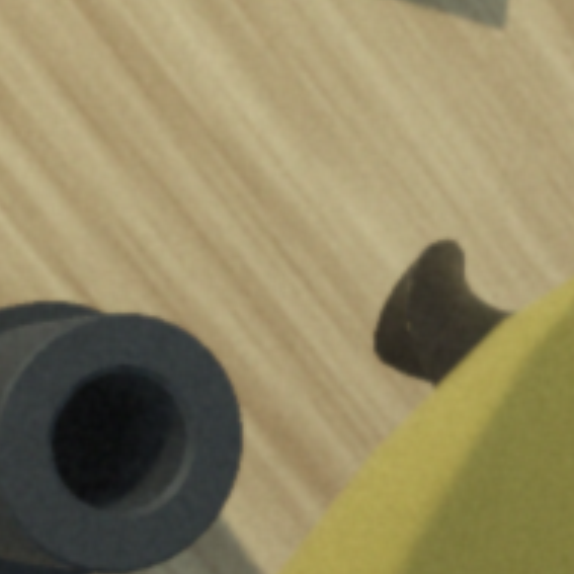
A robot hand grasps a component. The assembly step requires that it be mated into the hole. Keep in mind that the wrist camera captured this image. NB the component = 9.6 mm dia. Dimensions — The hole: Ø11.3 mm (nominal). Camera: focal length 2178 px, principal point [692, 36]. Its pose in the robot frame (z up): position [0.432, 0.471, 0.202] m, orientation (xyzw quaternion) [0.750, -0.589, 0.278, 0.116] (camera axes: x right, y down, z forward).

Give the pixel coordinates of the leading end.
[419, 301]
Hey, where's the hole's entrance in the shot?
[122, 441]
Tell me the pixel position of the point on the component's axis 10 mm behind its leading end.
[460, 327]
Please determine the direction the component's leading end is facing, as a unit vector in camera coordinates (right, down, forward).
[-0.38, -0.05, 0.92]
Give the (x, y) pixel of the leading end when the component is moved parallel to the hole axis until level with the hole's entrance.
[197, 328]
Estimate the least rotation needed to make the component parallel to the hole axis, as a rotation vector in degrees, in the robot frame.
[8, 14, 0]
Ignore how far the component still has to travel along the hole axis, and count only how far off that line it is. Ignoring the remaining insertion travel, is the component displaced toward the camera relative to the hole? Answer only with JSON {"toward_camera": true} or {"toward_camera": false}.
{"toward_camera": false}
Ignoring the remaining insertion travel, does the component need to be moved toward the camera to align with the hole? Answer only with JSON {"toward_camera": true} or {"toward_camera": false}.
{"toward_camera": true}
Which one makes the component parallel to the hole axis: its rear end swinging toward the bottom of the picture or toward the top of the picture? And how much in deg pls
up, 12°
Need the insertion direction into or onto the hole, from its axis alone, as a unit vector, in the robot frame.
[0.00, 0.00, -1.00]
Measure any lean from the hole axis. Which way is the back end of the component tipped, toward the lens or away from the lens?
Toward the lens
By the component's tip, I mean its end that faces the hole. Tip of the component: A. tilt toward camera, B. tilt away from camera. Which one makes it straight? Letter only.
A
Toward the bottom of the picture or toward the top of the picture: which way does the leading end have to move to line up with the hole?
down
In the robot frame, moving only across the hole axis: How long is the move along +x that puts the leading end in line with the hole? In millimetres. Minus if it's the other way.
-10.3
